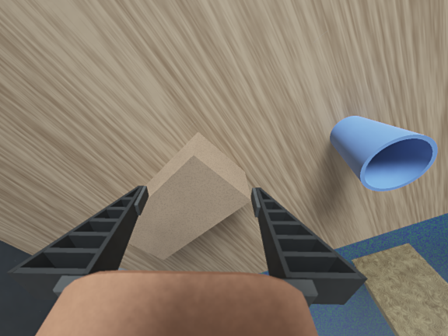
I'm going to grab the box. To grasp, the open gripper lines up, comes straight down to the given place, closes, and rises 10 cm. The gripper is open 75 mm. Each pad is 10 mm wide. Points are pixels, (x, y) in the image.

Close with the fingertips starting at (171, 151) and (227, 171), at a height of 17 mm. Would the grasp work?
No.
